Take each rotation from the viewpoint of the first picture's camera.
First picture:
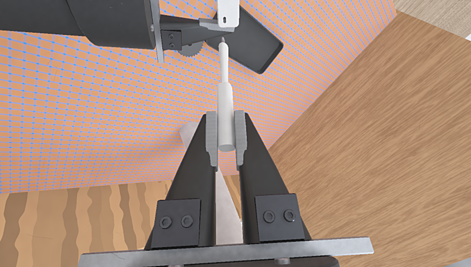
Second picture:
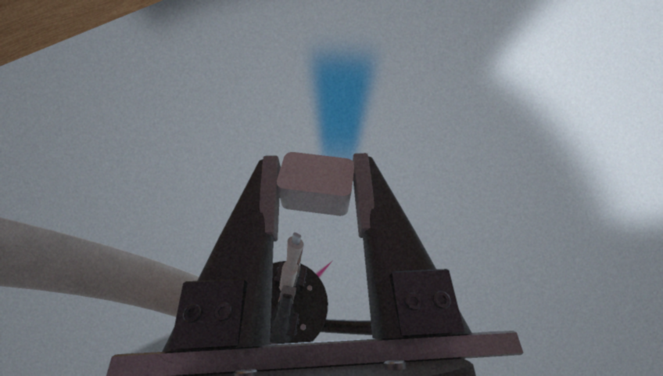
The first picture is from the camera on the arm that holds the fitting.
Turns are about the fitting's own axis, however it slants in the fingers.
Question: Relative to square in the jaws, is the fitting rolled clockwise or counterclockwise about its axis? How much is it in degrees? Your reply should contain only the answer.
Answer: Counterclockwise, 18.1 degrees
